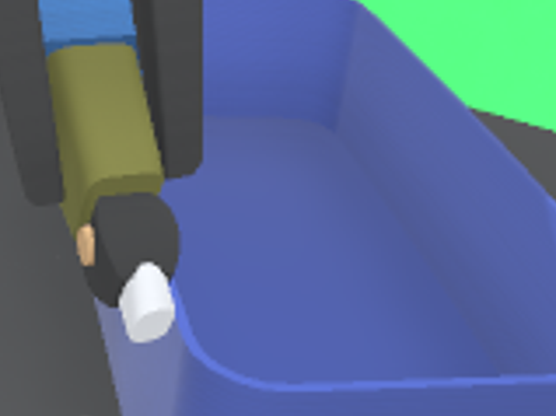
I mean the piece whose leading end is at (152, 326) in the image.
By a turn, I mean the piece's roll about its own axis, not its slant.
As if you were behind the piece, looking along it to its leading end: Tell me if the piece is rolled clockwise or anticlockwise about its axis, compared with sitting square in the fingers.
anticlockwise
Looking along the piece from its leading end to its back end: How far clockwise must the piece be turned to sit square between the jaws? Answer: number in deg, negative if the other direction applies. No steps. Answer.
-9
